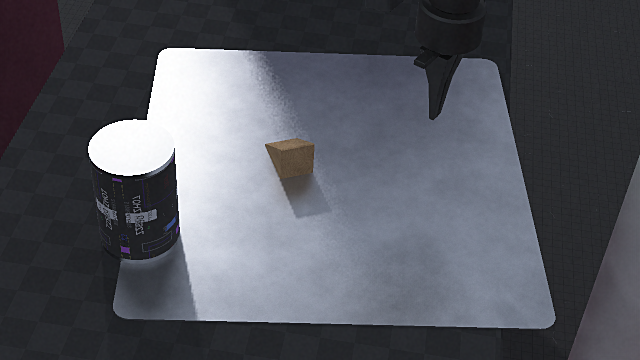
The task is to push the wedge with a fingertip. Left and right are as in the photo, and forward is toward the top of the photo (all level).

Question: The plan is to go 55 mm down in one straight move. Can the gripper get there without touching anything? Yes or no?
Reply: Yes
